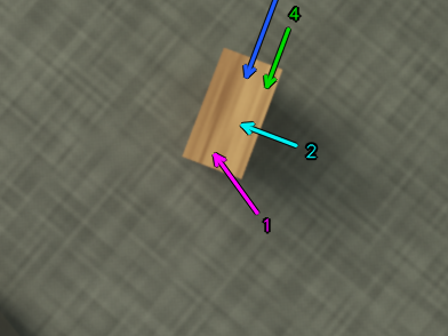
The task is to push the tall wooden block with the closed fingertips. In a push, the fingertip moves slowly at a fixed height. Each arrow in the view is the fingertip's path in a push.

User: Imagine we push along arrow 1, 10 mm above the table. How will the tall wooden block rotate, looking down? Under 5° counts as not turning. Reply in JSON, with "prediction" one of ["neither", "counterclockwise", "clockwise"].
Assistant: {"prediction": "clockwise"}
